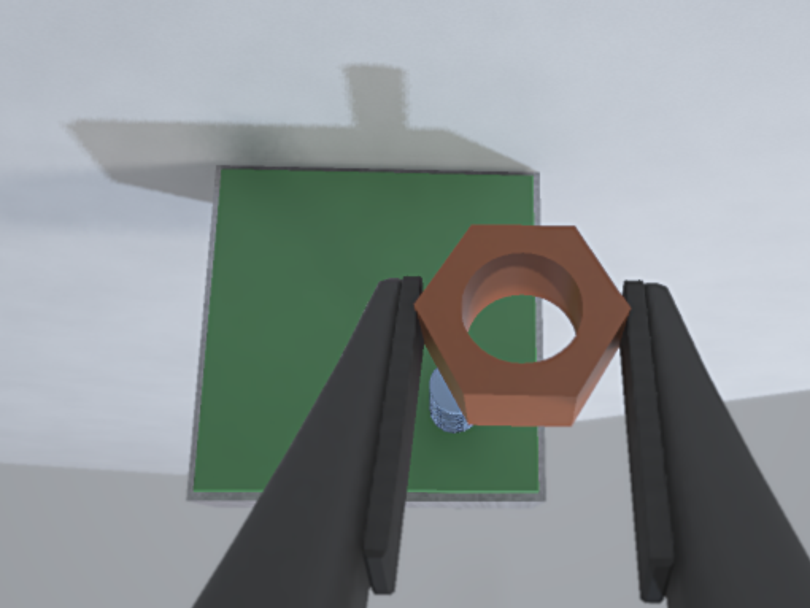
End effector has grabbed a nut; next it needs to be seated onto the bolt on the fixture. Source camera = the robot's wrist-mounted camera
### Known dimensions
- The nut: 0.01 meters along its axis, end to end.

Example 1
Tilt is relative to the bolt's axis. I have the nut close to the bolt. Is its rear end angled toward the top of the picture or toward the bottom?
Top

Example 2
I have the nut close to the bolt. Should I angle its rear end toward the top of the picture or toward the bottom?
Bottom

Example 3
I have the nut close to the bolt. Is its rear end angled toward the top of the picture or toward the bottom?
Top

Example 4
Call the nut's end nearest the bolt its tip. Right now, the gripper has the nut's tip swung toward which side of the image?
Right

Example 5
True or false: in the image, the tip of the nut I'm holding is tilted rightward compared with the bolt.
True

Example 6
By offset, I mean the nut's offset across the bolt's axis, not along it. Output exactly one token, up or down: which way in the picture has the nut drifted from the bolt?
down

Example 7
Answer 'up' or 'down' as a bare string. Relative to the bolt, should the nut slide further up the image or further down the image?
up

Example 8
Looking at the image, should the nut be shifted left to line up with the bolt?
Yes
